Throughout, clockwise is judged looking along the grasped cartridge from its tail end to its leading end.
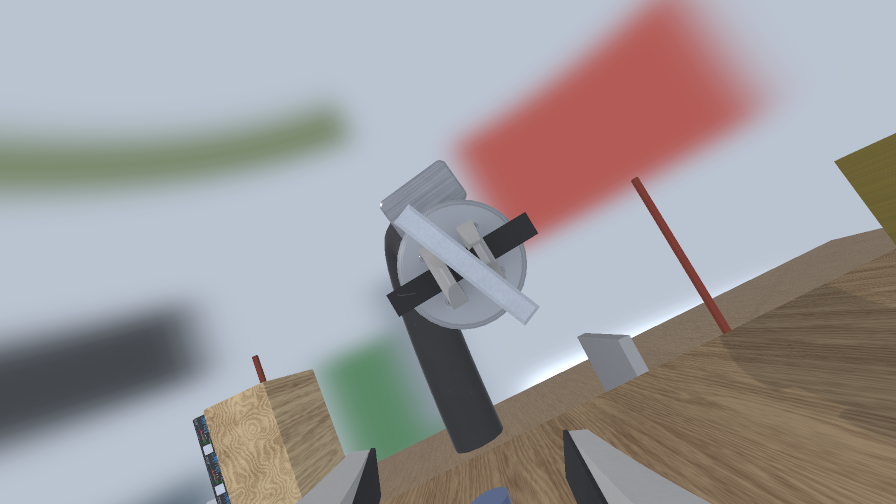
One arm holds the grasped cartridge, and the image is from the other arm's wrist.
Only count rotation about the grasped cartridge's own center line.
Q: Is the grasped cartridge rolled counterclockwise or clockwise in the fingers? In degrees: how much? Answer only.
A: clockwise, 21 deg
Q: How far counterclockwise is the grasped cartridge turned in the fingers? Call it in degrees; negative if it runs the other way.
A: -21
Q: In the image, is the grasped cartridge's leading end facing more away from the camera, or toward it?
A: toward
